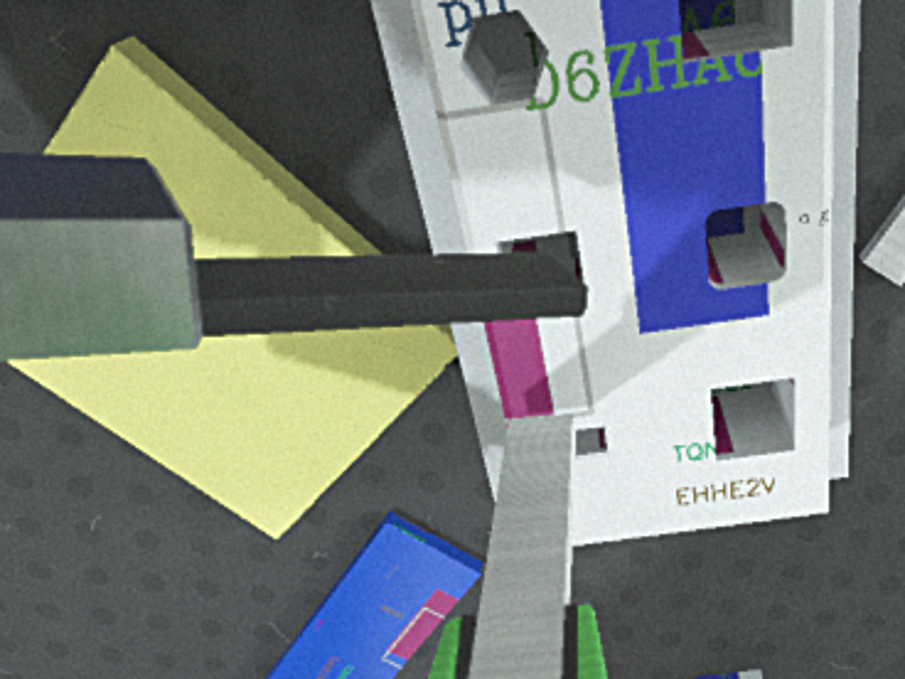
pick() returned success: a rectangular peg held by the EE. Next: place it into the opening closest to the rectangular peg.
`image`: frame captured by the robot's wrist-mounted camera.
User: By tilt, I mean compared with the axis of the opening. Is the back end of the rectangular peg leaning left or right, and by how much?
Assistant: Left, 2°
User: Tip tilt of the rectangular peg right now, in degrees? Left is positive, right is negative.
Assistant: -2°
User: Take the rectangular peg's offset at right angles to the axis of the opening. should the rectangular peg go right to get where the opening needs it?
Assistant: yes
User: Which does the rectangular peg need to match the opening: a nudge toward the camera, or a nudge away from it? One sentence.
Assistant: It needs a nudge away from the camera.
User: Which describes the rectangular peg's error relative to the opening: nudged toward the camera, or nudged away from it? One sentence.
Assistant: It's nudged toward the camera.
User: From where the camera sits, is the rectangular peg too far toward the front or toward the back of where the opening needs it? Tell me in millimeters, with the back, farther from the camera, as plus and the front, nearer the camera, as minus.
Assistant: -8 mm
